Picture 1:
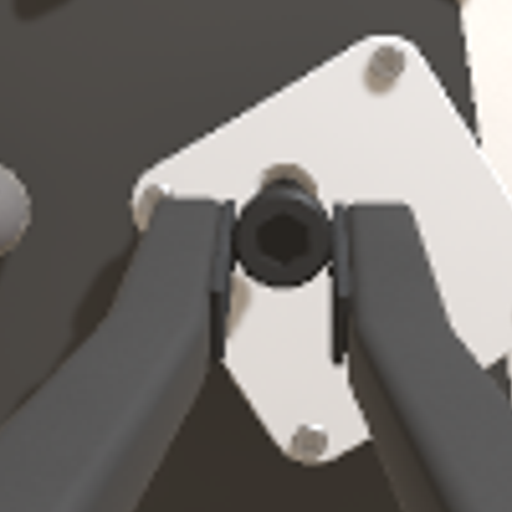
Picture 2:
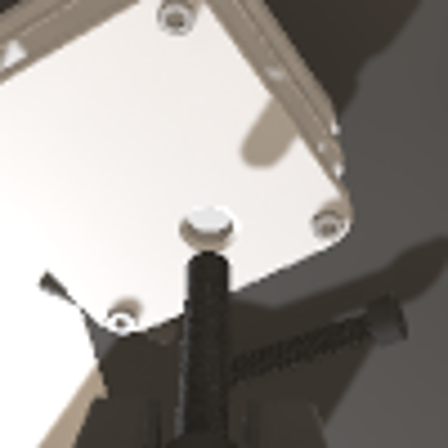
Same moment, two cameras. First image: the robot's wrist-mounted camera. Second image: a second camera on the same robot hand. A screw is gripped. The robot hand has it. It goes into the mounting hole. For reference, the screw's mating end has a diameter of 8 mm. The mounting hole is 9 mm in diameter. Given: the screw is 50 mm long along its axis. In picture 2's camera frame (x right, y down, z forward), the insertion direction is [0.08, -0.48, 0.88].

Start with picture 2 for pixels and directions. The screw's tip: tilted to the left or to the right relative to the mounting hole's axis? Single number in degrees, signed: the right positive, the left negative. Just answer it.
0

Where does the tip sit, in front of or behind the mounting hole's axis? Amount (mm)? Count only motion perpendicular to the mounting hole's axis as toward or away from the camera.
Behind, 0.2 mm
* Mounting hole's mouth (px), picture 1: (284, 195)
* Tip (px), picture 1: (284, 200)
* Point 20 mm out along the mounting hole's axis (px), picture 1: (284, 207)
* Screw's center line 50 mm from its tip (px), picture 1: (282, 240)
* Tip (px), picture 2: (208, 265)
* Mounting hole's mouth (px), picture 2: (209, 229)
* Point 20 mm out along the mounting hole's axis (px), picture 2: (207, 302)
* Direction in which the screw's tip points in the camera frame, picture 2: [0.08, -0.48, 0.87]
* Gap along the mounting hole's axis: 10.1 mm
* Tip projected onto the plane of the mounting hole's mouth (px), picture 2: (209, 230)
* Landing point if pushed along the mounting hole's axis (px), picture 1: (284, 194)
